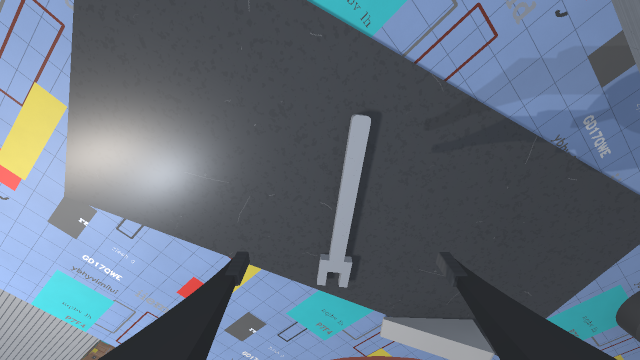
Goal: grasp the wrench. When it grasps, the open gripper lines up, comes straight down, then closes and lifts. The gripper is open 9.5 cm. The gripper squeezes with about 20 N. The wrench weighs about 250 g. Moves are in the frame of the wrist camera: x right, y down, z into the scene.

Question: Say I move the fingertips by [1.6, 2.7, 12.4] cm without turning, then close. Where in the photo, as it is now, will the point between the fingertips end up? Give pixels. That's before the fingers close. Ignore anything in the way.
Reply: [345, 241]

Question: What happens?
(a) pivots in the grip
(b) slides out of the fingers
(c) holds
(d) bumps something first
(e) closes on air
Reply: c
